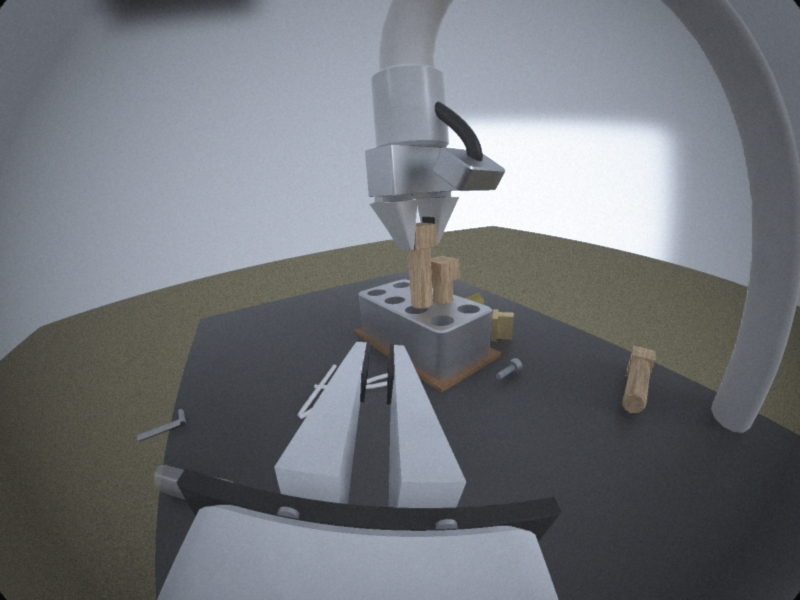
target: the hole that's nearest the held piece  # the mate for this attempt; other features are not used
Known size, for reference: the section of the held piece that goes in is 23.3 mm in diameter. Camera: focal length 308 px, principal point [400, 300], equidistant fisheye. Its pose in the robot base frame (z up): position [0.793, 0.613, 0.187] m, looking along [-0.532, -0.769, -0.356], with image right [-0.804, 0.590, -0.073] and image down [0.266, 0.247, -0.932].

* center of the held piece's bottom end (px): [421, 305]
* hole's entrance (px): [416, 309]
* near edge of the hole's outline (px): [416, 314]
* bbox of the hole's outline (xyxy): [404, 305, 427, 314]
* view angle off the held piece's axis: 68°
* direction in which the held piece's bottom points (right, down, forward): [0.07, 0.93, 0.36]
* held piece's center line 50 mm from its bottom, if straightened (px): [419, 260]
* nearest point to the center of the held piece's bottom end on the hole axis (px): [416, 308]
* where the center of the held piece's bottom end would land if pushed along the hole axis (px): [422, 306]

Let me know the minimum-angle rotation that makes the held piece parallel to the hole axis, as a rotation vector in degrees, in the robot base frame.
[0, 0, 0]

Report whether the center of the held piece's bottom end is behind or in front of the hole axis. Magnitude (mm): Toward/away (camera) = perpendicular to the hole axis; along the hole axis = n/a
Hard to tell from this view: probably between 2.0 mm in front and 10.0 mm behind. A closer look or another angle would help.

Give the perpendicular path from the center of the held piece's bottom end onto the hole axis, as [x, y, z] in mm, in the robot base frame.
[9.6, 1.7, 0.0]

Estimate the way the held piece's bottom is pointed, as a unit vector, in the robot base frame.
[0.00, 0.00, -1.00]
